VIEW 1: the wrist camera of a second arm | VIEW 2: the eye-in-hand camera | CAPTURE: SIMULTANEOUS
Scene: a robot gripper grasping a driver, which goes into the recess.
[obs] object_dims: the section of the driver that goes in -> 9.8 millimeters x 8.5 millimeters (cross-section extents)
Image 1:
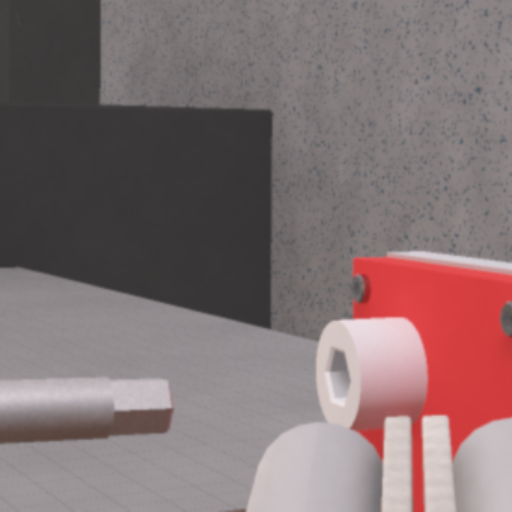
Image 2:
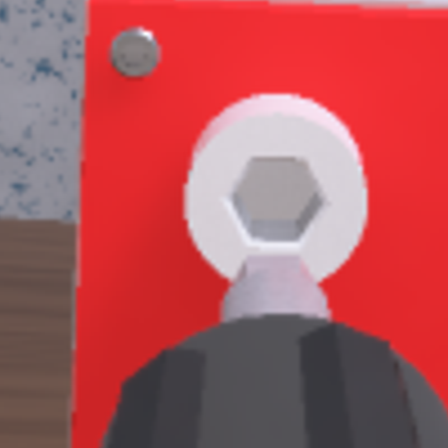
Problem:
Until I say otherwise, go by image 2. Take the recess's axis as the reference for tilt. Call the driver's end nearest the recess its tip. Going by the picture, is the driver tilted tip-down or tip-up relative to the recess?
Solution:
tip-down

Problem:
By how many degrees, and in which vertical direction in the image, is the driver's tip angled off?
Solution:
2° down

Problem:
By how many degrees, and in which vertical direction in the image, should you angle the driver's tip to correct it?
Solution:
2° up

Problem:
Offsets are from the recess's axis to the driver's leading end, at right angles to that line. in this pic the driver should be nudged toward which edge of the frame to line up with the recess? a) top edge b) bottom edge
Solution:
a

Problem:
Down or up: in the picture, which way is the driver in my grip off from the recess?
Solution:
down

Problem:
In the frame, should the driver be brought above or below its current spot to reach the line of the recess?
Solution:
Above
